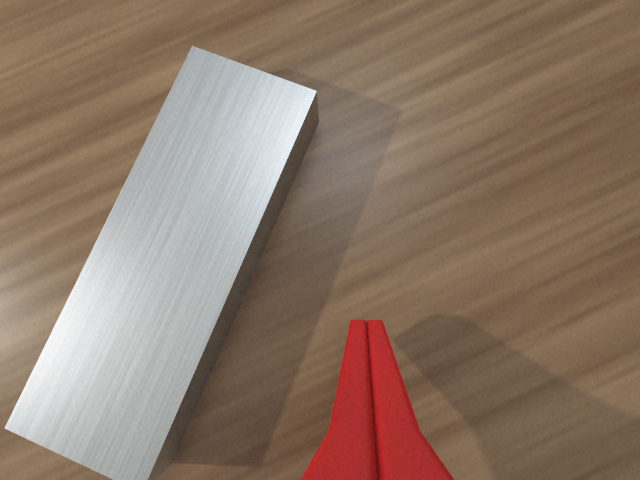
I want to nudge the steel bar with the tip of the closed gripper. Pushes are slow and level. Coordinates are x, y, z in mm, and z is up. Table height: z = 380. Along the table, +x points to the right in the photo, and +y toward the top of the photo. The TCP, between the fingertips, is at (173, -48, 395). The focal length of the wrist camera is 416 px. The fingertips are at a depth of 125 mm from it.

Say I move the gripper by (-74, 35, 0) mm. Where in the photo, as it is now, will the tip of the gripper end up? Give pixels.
(130, 216)

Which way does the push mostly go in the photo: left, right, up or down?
left

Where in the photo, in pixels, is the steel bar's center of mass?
(182, 255)

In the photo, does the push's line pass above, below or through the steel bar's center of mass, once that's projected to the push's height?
Above it

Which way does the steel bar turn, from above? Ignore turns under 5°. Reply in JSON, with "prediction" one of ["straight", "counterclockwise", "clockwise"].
{"prediction": "counterclockwise"}

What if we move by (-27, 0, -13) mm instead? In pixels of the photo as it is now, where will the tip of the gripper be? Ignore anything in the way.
(280, 328)

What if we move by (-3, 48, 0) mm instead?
(353, 177)

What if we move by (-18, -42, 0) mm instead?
(305, 479)

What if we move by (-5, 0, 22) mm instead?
(352, 335)

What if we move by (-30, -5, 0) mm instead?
(264, 348)
